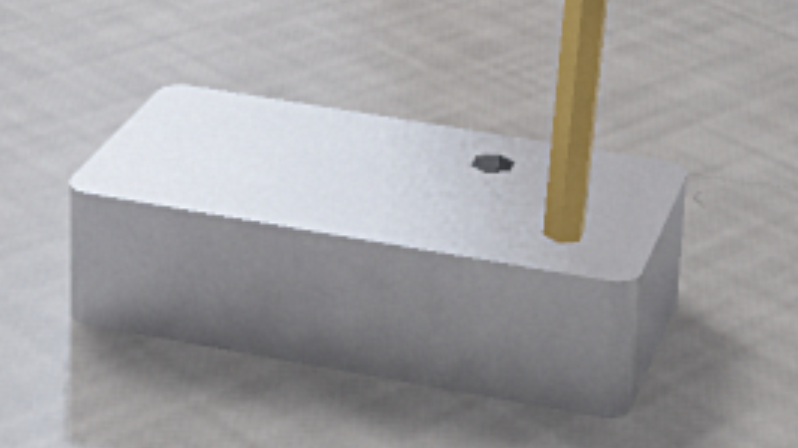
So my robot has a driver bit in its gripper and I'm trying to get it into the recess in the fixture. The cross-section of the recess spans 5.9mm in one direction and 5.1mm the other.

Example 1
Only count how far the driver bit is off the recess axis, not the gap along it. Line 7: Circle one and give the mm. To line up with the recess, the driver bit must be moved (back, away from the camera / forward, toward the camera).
Back, away from the camera, 27.3 mm
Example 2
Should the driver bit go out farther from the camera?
Yes
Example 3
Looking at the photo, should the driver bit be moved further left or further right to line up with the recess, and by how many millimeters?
Further left, 9.2 mm
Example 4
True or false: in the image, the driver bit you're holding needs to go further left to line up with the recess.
True
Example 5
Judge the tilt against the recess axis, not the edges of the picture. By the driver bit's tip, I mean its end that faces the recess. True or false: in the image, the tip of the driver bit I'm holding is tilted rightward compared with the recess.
False
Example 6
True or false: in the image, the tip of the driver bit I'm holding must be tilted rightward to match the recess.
True
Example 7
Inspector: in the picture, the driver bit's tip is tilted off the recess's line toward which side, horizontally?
Left
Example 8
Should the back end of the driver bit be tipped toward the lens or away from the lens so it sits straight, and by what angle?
Away from the lens, 4°
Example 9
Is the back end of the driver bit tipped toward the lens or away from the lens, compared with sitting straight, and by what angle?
Toward the lens, 4°
